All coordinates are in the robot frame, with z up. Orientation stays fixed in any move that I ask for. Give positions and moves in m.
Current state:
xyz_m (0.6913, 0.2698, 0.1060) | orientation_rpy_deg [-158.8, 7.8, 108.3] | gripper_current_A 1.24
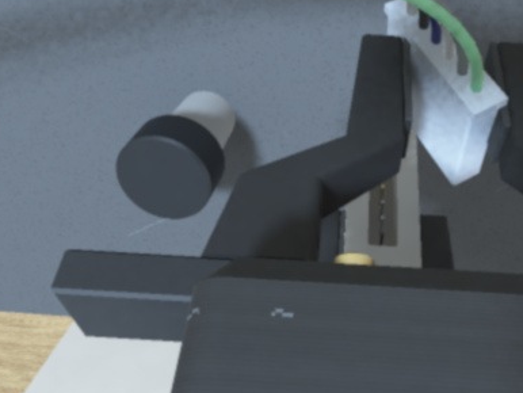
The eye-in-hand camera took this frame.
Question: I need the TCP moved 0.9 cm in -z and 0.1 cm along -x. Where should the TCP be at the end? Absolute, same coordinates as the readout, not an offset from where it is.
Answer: (0.6903, 0.2698, 0.0970)
